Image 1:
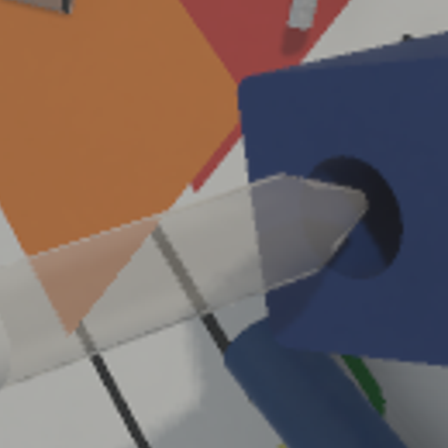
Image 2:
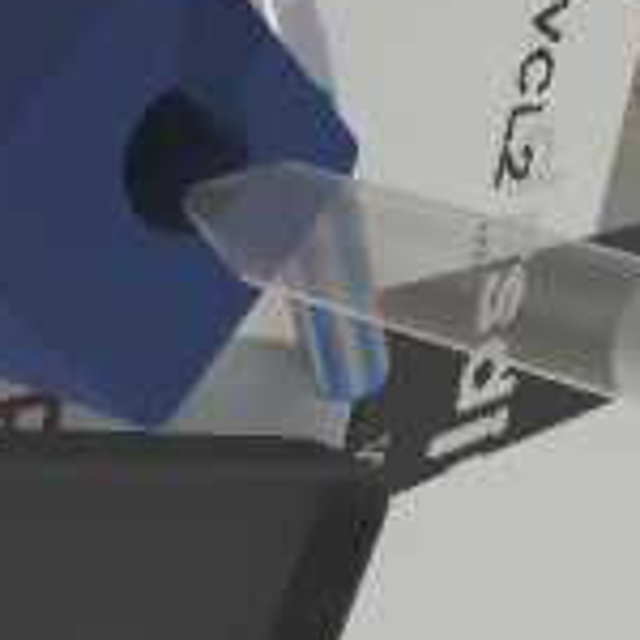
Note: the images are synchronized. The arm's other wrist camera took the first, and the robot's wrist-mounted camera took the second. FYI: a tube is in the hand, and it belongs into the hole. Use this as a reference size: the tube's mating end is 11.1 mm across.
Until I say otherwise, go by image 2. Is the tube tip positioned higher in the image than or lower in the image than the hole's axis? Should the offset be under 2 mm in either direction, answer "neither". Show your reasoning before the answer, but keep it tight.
Leading end at (195, 200), hole at (189, 159)
Gap along the axis ≈ 1.4 mm
Pushed straight in, it lands at (183, 196)
Its miss has a component of 37.4 px toward the bottom of the picture
Scale that way ≈ 11.29 px/mm
Offset = 37.4 / 11.29 = 3.3 mm
So: Lower

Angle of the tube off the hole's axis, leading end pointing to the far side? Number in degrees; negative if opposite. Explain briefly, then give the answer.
If it were straight, the tube would be seen about 45° from end-on
It's seen about 42° from end-on
Its rear end leans 45 - 42 = 3° to the near side, so its leading end points to the far side
So: 3
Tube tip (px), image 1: (357, 202)
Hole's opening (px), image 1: (349, 217)
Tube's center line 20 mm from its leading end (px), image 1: (220, 250)
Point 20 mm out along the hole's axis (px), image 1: (209, 256)
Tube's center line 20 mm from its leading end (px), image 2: (359, 248)
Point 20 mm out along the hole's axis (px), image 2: (362, 206)
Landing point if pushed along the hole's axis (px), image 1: (366, 199)
